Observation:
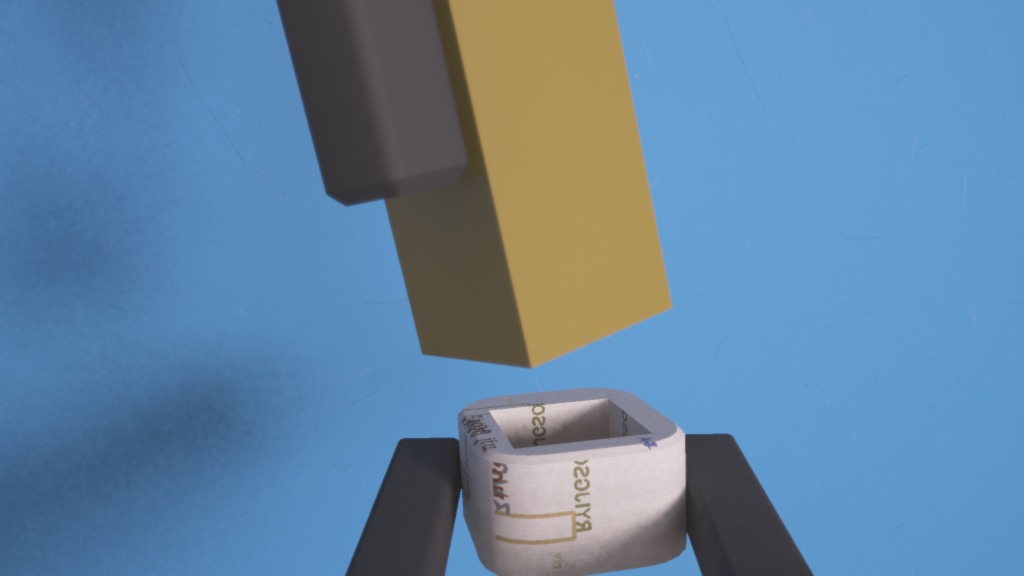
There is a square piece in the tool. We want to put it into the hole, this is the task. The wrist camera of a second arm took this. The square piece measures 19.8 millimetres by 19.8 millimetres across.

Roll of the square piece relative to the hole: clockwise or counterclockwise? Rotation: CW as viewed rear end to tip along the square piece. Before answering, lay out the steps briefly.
Across its tip, its midline runs from (471, 361) to (608, 306)
Matched to the hole, that would run from (456, 355) to (629, 309)
So it's rolled about 26° counterclockwise
=> counterclockwise
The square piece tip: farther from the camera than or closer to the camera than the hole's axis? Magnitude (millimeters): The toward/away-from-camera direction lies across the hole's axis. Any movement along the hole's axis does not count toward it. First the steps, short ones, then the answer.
Tip at (544, 331), hole at (565, 421)
Gap along the axis ≈ 19.9 mm
Pushed straight in, it lands at (551, 506)
Its miss has a component of 83.1 px closer to the camera
Scale that way ≈ 2.56 px/mm
Offset = 83.1 / 2.56 = 32.5 mm
=> closer, 32.5 mm
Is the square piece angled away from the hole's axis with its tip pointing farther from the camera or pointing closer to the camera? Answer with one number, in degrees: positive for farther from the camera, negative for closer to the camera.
3
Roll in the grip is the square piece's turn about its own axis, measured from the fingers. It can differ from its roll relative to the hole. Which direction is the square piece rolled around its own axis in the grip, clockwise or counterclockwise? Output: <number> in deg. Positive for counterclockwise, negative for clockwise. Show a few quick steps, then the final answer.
Across its tip, its midline runs from (471, 361) to (608, 306)
Square in the fingers, that would run from (491, 361) to (588, 306)
So it's rolled about 17° clockwise
=> -17
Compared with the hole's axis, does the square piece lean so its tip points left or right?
right
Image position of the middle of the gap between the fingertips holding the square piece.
(508, 166)
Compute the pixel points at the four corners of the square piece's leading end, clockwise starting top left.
(422, 354), (553, 304), (672, 307), (531, 368)
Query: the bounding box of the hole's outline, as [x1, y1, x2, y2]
[488, 398, 652, 449]
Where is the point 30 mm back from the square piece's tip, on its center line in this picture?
(483, 53)
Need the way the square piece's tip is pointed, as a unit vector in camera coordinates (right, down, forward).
[0.22, 0.96, 0.16]
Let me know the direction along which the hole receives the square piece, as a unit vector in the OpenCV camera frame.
[0.05, 0.99, 0.13]
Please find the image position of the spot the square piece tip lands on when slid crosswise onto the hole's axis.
(560, 290)
